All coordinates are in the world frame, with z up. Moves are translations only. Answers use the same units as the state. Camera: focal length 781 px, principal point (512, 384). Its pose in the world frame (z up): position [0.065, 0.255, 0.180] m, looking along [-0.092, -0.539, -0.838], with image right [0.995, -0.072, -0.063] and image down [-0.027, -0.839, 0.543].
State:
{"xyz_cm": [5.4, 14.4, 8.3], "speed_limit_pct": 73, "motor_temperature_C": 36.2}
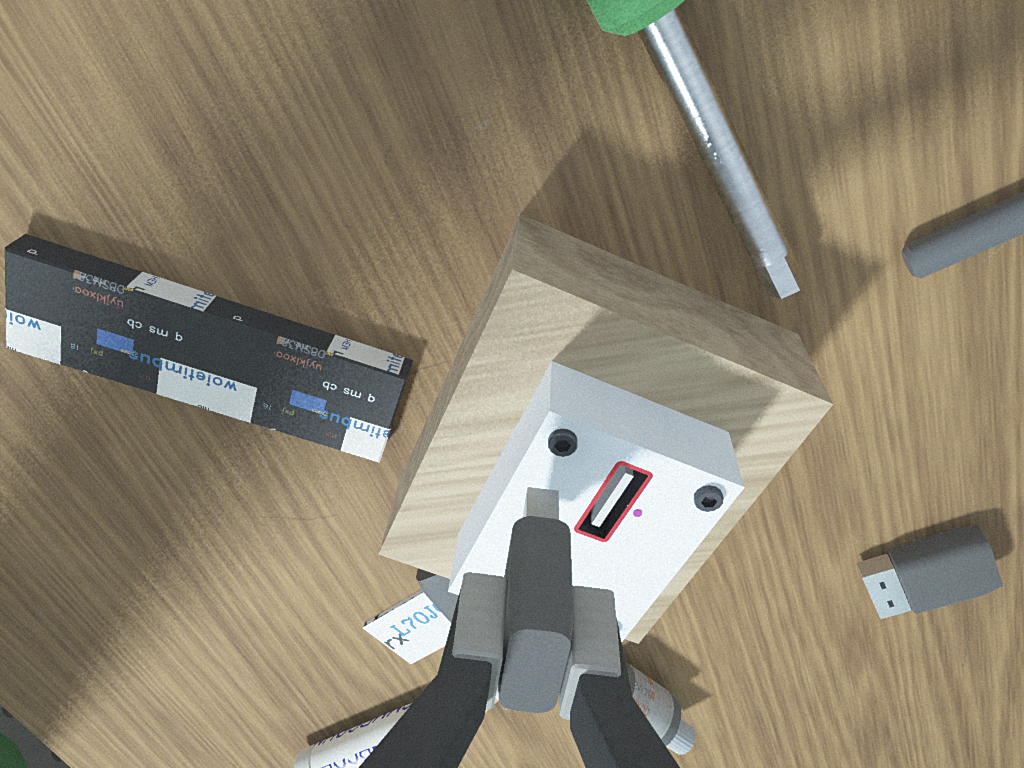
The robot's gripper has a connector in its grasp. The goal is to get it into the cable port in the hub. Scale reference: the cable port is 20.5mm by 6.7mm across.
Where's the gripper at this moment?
[5.4, 14.4, 8.3]

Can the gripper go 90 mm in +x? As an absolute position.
[14.4, 14.4, 8.3]
